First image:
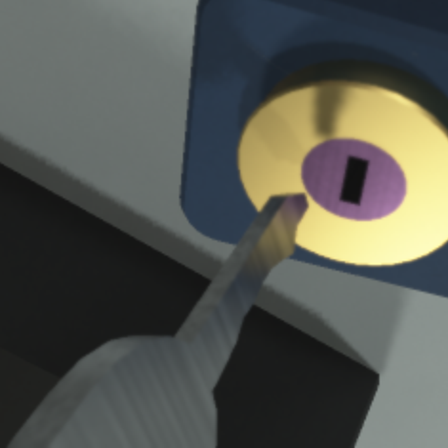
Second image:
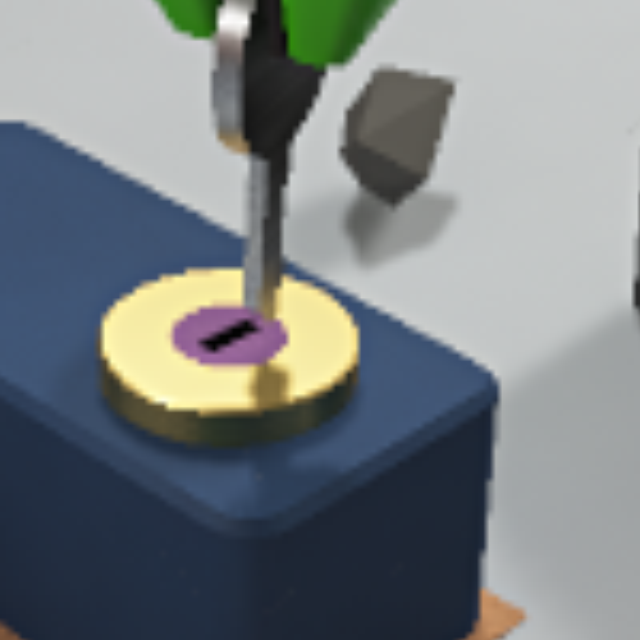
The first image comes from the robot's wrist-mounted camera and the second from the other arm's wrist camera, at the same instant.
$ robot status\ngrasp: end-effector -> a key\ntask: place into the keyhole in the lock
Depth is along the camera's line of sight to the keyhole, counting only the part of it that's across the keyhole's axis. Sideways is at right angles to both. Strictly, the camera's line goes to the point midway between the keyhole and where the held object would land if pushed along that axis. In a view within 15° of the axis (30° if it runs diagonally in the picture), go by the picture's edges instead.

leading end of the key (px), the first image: (298, 199)
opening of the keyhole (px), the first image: (354, 180)
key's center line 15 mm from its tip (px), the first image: (228, 310)
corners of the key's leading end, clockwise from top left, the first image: (288, 192), (305, 192), (309, 206), (292, 206)
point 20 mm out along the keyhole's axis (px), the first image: (275, 321)
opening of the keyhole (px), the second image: (229, 335)
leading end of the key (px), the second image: (264, 317)
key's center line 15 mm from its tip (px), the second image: (269, 197)
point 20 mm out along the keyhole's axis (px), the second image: (230, 177)
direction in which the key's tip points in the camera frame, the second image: [-0.11, 0.84, 0.54]
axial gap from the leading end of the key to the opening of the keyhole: 0.0043 m
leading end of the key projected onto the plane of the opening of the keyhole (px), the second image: (263, 350)
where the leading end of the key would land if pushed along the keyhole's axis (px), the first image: (315, 173)
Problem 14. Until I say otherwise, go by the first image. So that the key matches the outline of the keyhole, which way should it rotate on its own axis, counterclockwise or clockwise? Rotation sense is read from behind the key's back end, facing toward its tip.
clockwise
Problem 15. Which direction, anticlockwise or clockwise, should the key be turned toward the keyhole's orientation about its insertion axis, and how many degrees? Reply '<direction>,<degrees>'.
clockwise,20
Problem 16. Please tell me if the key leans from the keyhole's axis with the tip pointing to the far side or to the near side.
near side
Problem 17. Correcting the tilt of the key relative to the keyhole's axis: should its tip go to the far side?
yes
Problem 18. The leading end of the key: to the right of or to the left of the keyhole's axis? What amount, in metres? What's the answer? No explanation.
0.0044 m left
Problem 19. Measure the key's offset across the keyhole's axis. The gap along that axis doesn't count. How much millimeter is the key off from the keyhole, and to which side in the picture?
4.4 mm to the left
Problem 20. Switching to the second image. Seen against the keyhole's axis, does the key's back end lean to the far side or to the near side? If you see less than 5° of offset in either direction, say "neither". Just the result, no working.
neither
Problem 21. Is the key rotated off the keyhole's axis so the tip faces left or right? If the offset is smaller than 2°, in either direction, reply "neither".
neither
